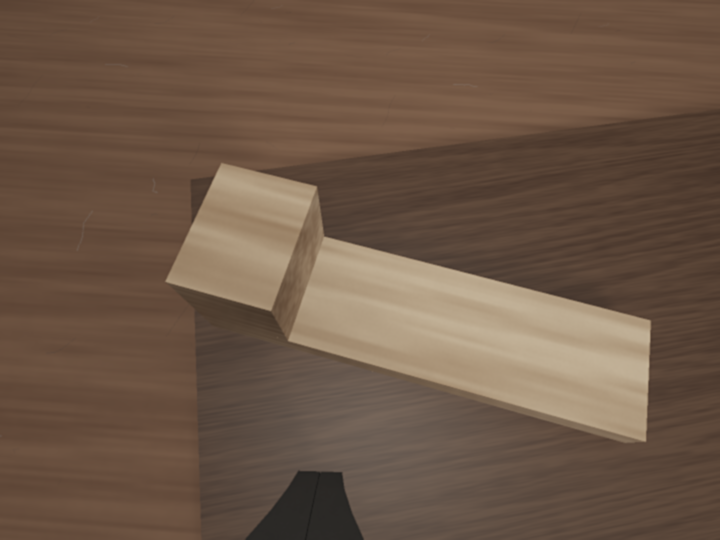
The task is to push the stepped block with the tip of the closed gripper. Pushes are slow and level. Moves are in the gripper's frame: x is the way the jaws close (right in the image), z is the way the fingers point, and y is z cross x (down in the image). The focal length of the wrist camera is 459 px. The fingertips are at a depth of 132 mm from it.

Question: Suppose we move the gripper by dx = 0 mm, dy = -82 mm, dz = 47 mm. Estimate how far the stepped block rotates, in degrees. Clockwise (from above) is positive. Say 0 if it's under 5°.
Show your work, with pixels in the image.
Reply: The push goes from [320, 485] to [336, 199].
In the image, it goes mostly up.
The center of mass is at [366, 300].
The push's line passes left of the center of mass.
Pushing up, left of the center of mass, turns it clockwise.
Answer: 36

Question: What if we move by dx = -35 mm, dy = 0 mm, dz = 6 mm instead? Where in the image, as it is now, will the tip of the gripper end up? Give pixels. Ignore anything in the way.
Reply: [205, 469]

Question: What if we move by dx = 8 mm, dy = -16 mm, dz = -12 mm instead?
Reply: [347, 454]

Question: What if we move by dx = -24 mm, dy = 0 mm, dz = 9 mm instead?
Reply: [242, 465]
